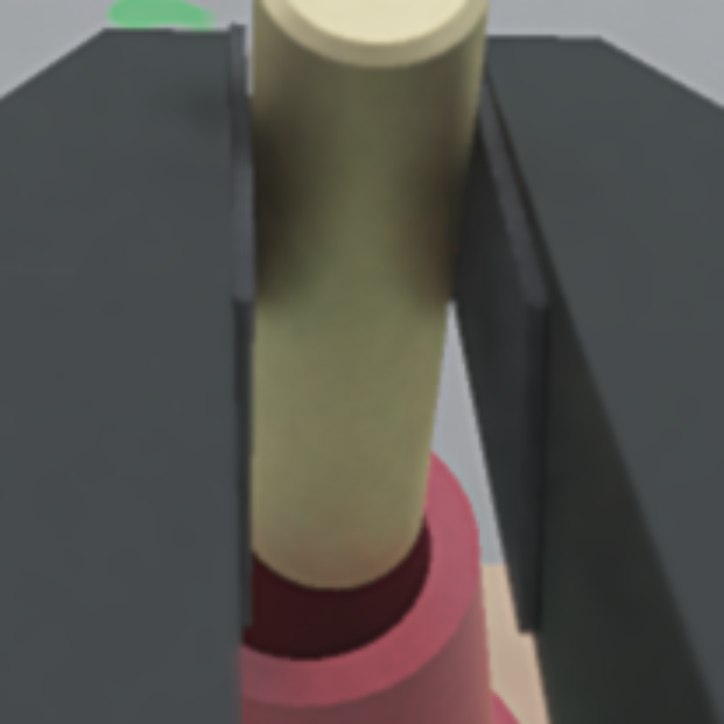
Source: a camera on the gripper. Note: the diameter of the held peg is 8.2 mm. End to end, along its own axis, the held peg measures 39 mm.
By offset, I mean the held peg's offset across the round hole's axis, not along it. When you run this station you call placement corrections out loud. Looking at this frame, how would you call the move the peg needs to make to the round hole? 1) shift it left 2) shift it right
1
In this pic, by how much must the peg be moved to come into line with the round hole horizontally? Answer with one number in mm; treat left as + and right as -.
+1.1 mm
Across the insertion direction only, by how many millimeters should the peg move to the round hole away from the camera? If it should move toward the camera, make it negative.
-0.7 mm
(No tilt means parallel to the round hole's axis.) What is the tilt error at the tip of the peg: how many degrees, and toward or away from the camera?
10.1° away from the camera
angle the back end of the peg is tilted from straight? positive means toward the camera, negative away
+10.1°
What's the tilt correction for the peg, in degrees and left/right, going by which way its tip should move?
5.7° right
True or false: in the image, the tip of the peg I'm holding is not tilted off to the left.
False
